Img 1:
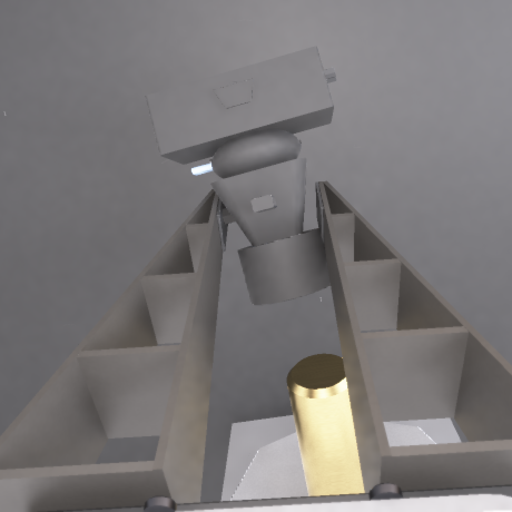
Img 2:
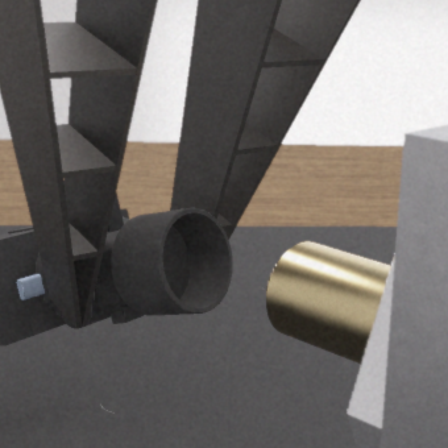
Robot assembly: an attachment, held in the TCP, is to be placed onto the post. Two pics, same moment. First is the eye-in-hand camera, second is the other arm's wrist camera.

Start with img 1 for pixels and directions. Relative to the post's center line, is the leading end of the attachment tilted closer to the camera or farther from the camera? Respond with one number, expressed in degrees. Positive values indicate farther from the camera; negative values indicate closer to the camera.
-17
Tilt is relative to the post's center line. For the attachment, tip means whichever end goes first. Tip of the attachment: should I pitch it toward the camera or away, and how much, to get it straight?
Away, 17°
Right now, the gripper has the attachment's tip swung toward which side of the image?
Right
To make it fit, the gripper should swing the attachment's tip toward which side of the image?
Left
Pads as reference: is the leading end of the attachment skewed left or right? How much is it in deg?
right, 11 deg
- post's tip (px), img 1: (319, 370)
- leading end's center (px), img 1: (292, 292)
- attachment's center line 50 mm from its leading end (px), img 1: (255, 151)
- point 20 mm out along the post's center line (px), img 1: (310, 319)
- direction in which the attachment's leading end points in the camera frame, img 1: [0.26, 0.96, -0.08]
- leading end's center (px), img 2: (197, 260)
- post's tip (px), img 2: (293, 286)
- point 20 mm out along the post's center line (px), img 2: (238, 267)
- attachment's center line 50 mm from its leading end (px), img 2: (79, 271)
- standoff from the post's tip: 31.0 mm
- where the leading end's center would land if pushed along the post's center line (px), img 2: (281, 289)
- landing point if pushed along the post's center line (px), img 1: (307, 372)
